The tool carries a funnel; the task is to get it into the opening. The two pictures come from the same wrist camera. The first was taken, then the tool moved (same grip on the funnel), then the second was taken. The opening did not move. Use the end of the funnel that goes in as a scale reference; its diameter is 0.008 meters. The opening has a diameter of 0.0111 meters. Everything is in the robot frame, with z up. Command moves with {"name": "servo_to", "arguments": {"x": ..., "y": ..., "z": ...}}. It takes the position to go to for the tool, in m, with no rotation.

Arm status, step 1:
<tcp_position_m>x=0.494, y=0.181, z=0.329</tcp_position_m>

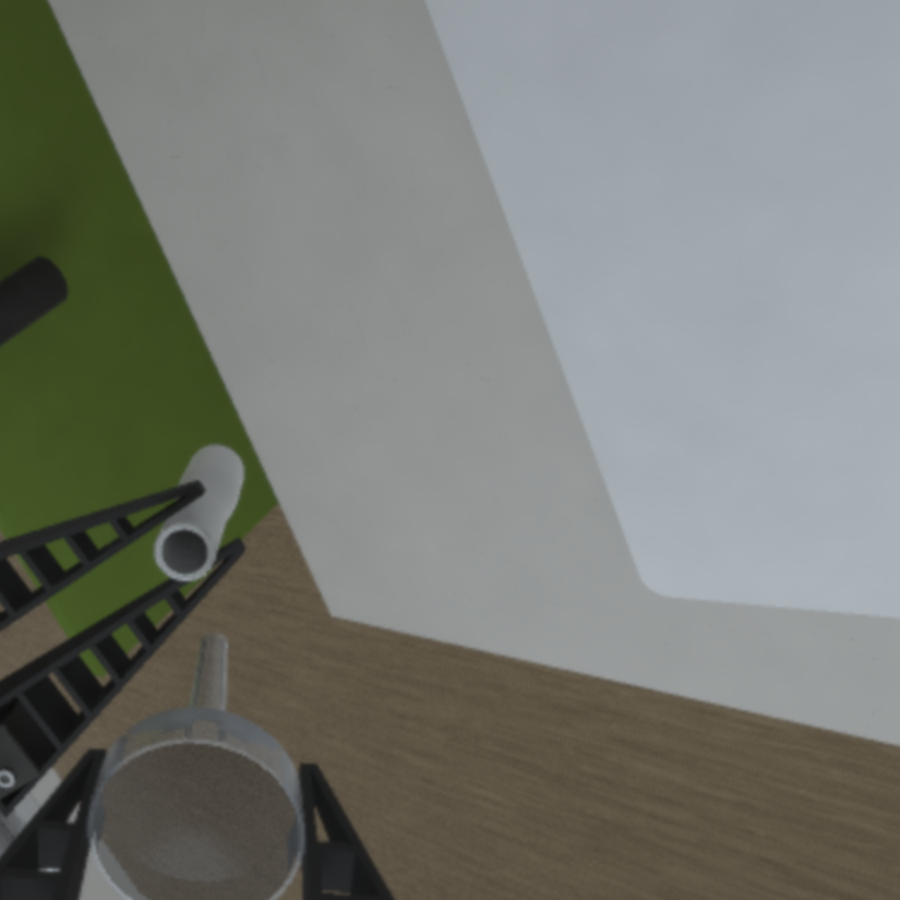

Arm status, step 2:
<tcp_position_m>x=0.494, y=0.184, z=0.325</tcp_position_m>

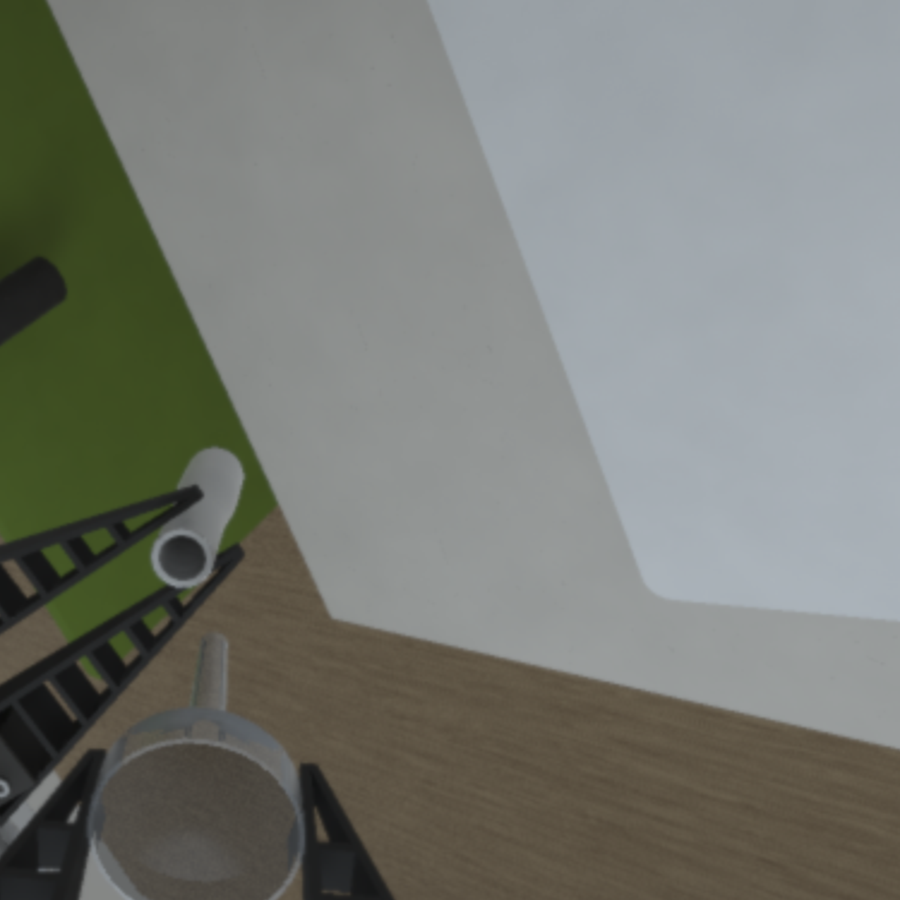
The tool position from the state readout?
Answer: x=0.494, y=0.184, z=0.325
